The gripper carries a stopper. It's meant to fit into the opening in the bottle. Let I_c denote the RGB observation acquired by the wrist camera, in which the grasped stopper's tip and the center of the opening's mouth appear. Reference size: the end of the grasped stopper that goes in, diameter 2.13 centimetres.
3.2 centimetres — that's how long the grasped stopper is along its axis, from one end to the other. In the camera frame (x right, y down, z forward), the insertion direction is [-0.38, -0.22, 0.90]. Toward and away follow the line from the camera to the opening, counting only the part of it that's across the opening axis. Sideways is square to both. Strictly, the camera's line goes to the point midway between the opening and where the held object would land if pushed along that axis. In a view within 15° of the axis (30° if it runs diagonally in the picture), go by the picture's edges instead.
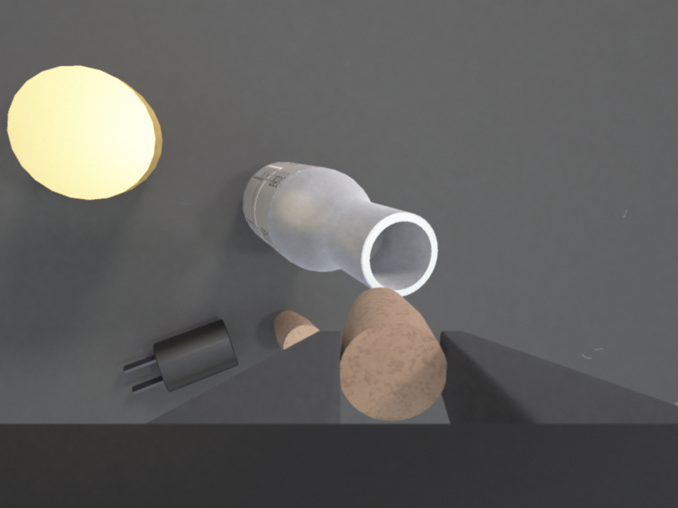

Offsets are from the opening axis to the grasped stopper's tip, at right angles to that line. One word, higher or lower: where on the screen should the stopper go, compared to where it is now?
higher
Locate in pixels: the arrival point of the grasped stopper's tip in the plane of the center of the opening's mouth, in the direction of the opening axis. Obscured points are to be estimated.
(361, 301)
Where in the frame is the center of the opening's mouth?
(401, 256)
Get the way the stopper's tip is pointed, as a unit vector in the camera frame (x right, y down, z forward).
[0.00, -0.24, 0.97]
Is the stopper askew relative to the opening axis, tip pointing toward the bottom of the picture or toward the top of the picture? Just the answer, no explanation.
Up
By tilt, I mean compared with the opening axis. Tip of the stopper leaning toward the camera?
No
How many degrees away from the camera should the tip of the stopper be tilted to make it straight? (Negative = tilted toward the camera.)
-19°
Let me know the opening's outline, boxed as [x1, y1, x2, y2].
[369, 221, 431, 290]
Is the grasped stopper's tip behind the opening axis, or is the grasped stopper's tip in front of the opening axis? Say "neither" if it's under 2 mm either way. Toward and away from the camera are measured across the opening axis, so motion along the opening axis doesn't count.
In front
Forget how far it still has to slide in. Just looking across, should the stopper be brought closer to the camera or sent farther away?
farther away
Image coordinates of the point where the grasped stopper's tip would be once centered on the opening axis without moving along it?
(422, 265)
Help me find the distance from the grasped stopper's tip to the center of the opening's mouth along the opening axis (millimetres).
12 mm
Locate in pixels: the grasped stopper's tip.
(379, 315)
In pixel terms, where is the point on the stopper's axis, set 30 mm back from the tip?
(391, 367)
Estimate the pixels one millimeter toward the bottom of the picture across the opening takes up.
3.3
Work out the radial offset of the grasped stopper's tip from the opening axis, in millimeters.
18 mm
